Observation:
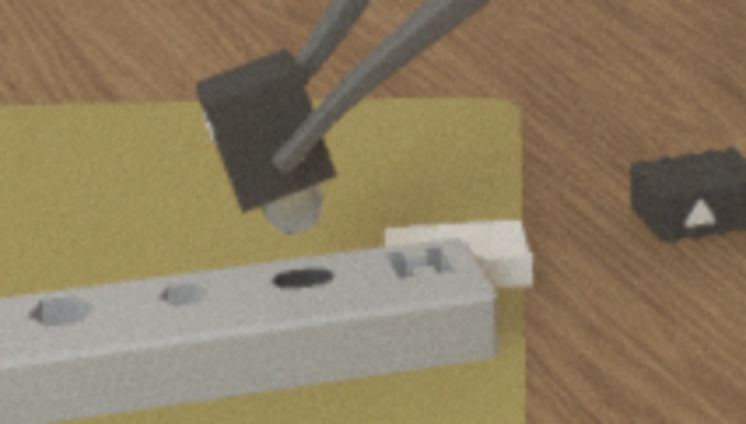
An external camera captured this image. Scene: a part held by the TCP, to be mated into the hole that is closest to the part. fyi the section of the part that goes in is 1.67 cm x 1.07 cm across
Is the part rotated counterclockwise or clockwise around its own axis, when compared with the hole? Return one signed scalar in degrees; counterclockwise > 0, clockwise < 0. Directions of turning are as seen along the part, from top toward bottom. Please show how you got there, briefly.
Across its bottom, its midline runs from (282, 231) to (319, 217)
Matched to the hole, that would run from (282, 231) to (319, 217)
So it's rolled about 0°
Final answer: 0

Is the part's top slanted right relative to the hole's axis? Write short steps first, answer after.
Bottom at (300, 224)
30 mm back along its center line: (266, 131)
If it were straight, that would be at (295, 120)
The difference has a component of 29.8 px left
At about 3.84 px/mm, that's 29.8 / 3.84 = 7.8 mm
Its top leans asin(7.8 / 30) = 15° that way, so its bottom points right
Final answer: No

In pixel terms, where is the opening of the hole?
(302, 278)

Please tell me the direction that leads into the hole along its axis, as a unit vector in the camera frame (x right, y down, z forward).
[0.02, 0.95, 0.33]

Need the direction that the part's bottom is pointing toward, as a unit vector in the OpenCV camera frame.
[0.27, 0.86, 0.43]

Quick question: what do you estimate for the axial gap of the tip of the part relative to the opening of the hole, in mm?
15.8 mm

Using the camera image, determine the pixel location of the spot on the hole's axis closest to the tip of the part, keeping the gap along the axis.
(300, 224)

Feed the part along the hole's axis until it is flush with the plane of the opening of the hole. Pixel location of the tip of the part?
(303, 278)
